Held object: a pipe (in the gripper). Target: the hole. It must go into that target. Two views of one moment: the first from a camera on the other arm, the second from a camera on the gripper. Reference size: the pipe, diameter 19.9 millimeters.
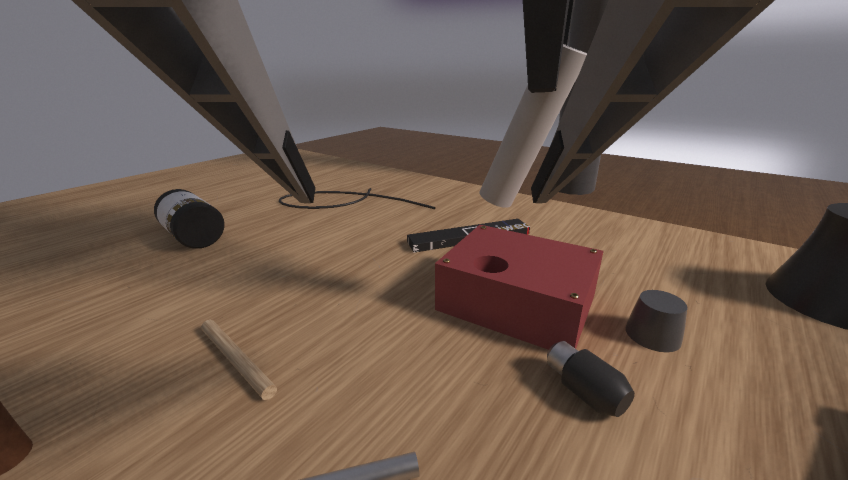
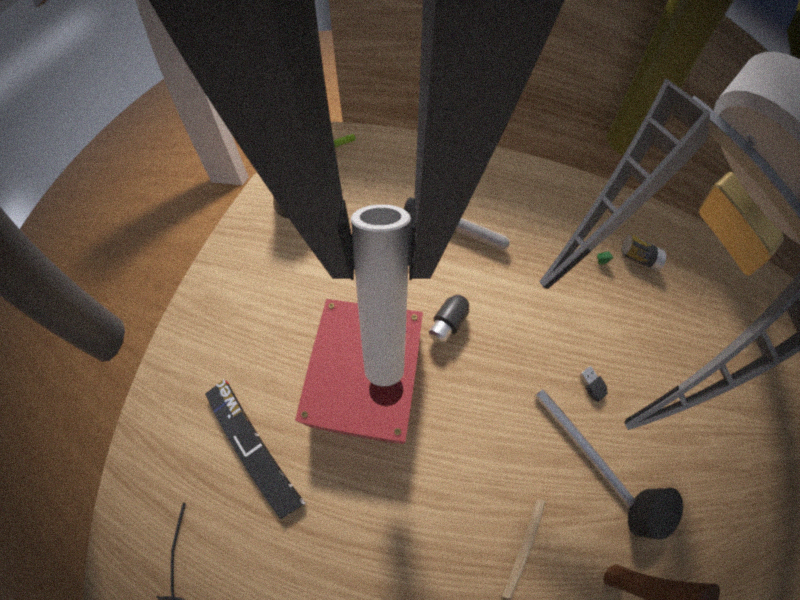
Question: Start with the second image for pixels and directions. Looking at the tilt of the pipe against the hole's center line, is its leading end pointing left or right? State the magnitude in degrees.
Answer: Left, 1°

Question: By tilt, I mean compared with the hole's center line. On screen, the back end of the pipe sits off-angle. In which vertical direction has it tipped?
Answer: Up

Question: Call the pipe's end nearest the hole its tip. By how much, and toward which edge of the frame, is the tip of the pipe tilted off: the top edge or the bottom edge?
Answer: 21° toward the bottom edge

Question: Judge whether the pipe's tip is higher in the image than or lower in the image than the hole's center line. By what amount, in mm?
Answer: 0 mm

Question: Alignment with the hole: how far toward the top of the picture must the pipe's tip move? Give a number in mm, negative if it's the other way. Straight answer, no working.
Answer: 0
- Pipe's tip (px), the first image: (495, 197)
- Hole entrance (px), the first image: (490, 263)
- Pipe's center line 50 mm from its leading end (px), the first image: (535, 115)
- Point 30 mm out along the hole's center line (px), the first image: (493, 220)
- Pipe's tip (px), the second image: (384, 369)
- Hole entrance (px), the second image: (386, 389)
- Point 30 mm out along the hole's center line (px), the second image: (384, 377)
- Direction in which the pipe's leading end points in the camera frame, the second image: [-0.01, 0.77, 0.64]
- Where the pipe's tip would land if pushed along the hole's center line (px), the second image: (386, 389)
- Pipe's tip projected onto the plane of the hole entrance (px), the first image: (491, 264)
